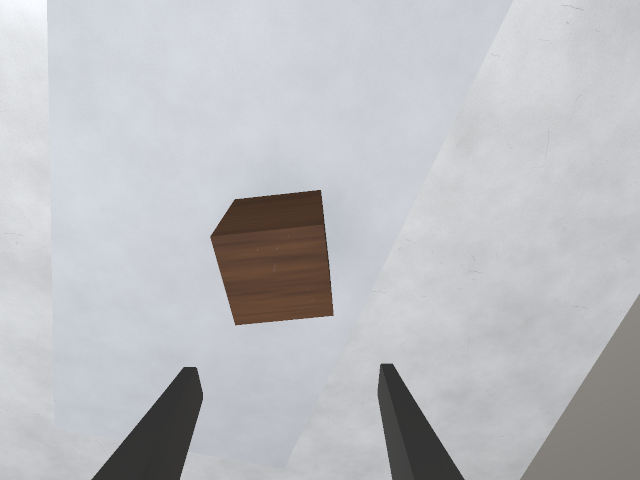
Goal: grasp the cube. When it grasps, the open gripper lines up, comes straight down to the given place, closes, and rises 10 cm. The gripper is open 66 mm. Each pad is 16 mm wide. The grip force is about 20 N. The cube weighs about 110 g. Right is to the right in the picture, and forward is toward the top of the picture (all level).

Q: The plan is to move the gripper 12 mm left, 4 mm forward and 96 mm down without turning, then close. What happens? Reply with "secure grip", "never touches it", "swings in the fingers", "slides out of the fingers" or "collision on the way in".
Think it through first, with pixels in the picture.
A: Open fingertips: (228, 249) and (333, 248)
Their height above the table: 23 mm
Way in: clear.
The fingers overlap it by 34 mm from their tips.
Width at the pads: 59 mm
Once gripped, the pads press on it about 5° from head-on.
Weight: about 110 g
Center of mass: (280, 253), 1 mm horizontally from the middle of where it's gripped
The pads can hold that.
Answer: secure grip

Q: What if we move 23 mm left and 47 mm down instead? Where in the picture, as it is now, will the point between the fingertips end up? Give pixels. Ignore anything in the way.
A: (249, 302)

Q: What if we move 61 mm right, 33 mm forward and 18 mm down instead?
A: (449, 275)

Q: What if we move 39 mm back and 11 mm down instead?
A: (294, 421)

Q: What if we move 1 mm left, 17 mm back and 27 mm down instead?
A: (292, 358)
